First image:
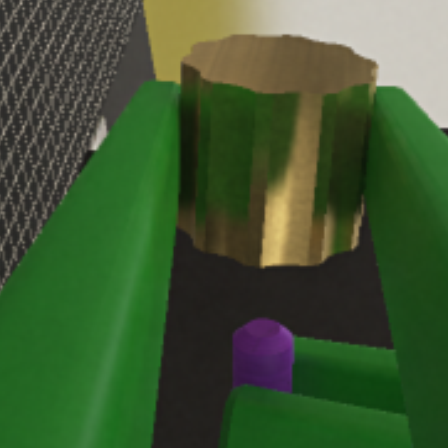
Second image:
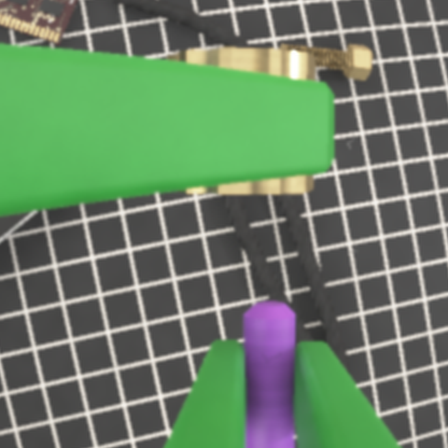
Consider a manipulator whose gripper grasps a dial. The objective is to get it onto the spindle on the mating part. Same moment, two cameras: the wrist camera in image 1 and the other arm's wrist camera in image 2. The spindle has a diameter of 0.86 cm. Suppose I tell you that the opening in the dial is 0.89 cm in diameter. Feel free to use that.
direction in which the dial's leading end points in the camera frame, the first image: [-0.04, 0.94, 0.34]
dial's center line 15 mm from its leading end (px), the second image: [240, 96]
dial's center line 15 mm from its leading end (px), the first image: [277, 113]
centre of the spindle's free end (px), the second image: [269, 304]
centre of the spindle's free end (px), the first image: [263, 327]
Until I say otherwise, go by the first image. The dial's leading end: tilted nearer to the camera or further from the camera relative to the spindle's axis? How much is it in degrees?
0°
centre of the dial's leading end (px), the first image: [268, 222]
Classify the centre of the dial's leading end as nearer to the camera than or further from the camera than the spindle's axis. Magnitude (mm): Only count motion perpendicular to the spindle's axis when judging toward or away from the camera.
5 mm nearer
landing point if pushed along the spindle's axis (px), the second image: [240, 306]
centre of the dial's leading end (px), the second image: [240, 188]
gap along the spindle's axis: 19 mm
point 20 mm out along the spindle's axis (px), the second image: [269, 183]
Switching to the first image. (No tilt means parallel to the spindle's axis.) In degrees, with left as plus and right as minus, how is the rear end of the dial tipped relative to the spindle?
-3°
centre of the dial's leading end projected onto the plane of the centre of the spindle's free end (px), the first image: [266, 348]
